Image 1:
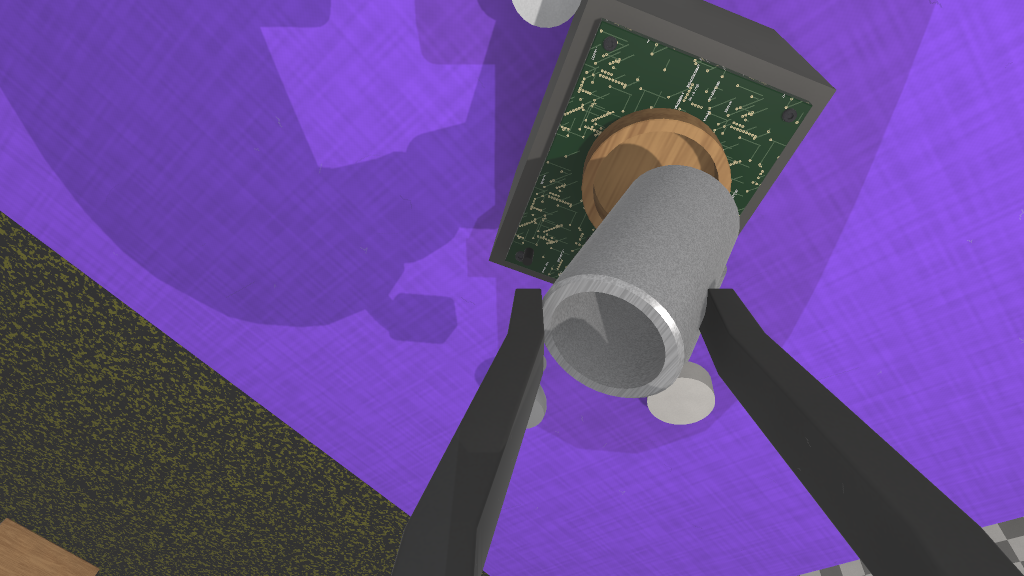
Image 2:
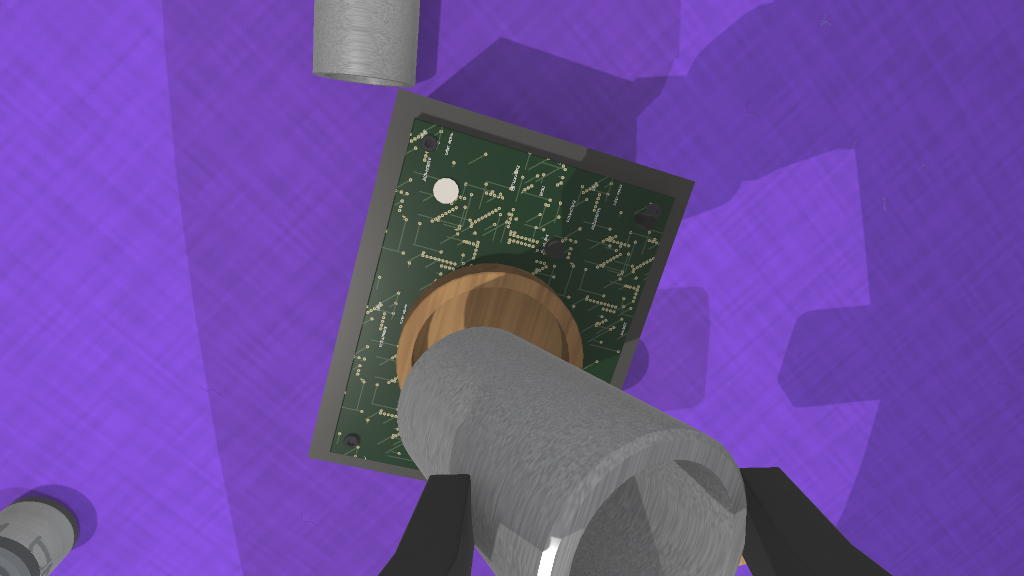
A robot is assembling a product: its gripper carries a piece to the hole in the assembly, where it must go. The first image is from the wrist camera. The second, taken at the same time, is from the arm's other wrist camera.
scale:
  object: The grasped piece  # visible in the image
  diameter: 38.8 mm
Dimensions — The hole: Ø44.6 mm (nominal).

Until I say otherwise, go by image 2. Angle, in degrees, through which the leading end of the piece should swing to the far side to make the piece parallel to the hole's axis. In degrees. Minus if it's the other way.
0
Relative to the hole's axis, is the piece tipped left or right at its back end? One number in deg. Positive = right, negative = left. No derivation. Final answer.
21
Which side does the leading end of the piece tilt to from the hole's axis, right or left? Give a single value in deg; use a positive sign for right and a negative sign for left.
-21
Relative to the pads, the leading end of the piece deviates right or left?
Left
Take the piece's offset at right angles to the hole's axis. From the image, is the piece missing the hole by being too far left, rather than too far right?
Yes
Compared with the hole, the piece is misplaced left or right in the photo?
Left
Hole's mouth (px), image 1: (654, 190)
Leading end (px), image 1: (677, 220)
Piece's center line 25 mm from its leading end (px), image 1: (655, 258)
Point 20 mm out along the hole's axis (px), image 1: (658, 216)
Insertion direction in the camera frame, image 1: [0.13, -0.57, 0.81]
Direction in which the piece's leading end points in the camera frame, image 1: [0.47, -0.54, 0.70]
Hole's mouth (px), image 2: (491, 363)
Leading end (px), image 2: (475, 404)
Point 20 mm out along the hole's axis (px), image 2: (497, 392)
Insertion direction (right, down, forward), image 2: [-0.11, -0.24, 0.96]
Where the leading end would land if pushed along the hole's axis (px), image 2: (470, 368)
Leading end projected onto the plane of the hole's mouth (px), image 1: (671, 189)
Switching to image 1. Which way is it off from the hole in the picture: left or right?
Right
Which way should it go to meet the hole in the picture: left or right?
Left
